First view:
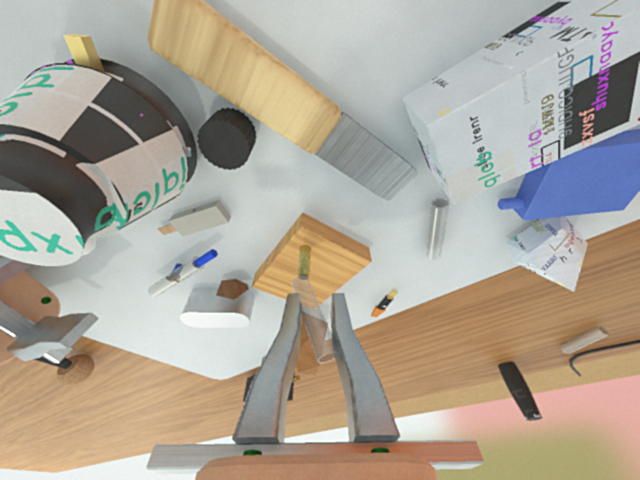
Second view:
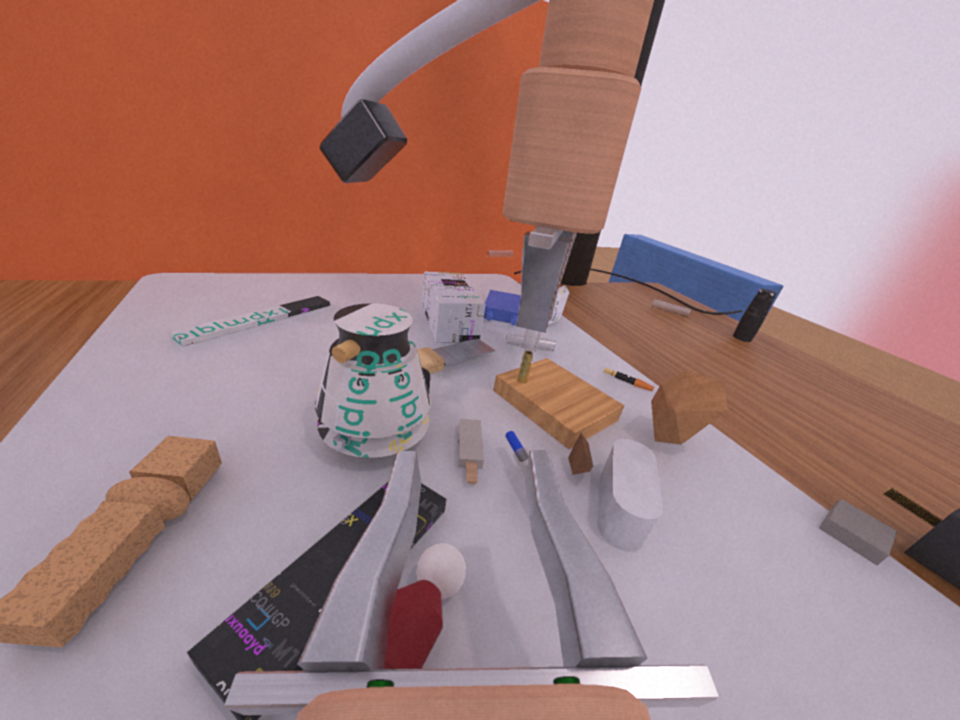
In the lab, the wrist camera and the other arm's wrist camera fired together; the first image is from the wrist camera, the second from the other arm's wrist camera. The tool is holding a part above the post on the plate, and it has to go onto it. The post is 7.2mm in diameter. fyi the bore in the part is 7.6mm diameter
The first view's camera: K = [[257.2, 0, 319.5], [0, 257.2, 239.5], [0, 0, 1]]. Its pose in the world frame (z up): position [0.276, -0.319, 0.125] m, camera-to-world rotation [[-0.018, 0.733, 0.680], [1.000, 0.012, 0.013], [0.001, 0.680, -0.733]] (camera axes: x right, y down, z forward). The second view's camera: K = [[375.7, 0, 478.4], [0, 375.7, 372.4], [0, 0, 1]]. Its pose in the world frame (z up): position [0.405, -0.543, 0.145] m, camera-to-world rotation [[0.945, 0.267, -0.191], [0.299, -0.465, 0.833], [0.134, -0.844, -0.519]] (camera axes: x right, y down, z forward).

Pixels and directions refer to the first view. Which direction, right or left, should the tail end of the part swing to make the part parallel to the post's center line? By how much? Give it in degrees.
Left, 19°
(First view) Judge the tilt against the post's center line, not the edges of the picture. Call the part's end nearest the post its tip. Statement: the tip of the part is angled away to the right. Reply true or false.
false
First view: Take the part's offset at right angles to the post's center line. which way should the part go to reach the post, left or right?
right
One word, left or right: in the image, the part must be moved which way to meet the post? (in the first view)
right
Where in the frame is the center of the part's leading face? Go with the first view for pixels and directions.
(300, 281)
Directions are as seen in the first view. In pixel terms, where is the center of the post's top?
(303, 277)
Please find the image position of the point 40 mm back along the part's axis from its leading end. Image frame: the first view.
(326, 351)
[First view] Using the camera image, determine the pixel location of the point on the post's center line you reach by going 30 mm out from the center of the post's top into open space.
(300, 328)
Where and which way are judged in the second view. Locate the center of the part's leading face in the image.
(528, 349)
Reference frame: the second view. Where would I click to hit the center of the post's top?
(528, 352)
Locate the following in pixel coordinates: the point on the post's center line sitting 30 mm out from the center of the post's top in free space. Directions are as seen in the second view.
(538, 309)
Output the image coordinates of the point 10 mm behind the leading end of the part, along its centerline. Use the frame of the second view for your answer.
(532, 333)
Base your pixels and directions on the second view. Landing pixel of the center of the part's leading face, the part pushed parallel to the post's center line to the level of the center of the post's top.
(527, 353)
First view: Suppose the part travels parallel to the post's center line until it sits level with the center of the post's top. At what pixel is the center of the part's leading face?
(300, 276)
